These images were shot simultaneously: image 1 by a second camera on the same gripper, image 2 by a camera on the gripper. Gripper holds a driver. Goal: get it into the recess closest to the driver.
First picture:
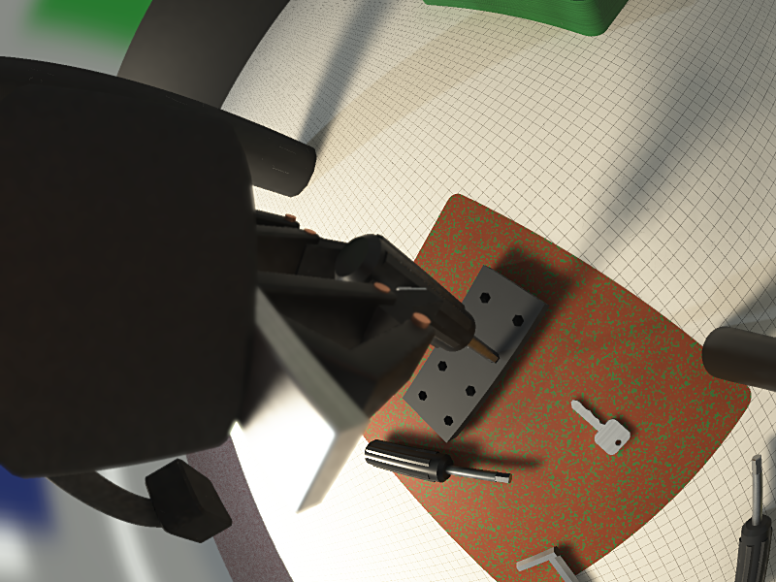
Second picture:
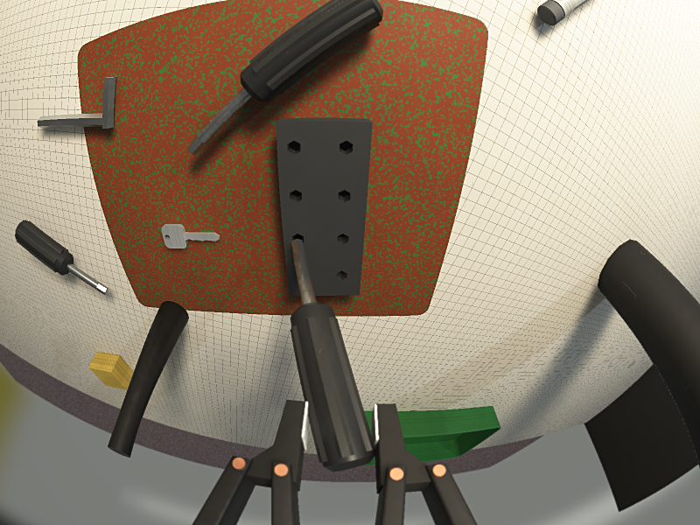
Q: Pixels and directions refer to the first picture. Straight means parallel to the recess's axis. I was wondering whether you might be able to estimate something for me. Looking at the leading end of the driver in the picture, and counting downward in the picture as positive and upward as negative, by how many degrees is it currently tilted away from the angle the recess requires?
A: +19°
